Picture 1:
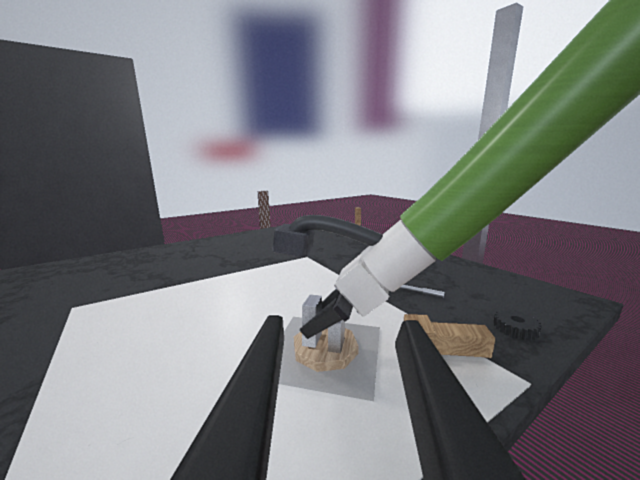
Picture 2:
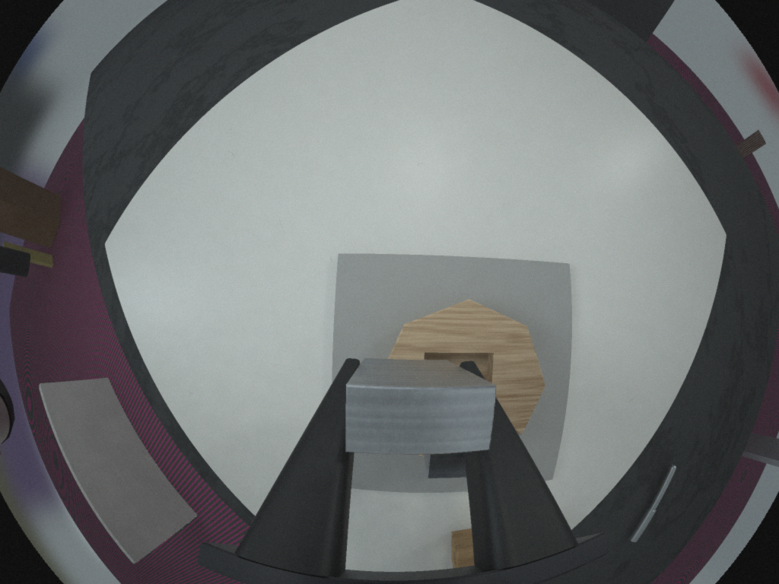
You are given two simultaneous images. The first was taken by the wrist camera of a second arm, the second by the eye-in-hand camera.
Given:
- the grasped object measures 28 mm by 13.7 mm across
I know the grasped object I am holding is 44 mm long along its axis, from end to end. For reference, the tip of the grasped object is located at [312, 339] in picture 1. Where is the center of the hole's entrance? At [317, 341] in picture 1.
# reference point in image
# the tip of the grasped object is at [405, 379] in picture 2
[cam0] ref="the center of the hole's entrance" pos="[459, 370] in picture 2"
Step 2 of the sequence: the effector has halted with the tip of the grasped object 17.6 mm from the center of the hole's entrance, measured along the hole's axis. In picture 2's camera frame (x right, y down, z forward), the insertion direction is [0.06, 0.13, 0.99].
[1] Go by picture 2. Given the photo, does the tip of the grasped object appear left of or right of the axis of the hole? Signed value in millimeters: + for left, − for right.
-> 22
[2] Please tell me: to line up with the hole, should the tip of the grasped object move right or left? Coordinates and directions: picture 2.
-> right
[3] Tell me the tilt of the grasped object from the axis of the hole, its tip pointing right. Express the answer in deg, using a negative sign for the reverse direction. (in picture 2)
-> -4
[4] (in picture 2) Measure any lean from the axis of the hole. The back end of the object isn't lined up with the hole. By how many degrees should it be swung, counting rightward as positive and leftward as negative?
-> -4°
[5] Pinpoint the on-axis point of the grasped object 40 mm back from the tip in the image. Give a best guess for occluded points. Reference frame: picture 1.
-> [312, 303]
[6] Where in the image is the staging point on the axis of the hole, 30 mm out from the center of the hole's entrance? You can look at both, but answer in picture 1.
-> [317, 317]
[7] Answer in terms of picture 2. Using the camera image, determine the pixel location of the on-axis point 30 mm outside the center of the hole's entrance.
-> [477, 385]
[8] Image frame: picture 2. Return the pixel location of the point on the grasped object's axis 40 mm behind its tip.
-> [419, 416]
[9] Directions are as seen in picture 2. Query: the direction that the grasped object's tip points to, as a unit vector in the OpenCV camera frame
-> [-0.01, 0.13, 0.99]
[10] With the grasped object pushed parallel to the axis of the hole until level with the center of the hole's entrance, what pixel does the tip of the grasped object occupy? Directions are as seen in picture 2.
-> [405, 370]
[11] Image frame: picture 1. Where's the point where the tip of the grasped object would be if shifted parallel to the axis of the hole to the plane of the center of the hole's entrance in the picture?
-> [312, 353]
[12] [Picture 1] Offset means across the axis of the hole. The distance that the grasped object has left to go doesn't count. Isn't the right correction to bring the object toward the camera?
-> No
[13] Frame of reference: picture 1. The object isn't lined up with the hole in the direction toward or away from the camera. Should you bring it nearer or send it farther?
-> Farther
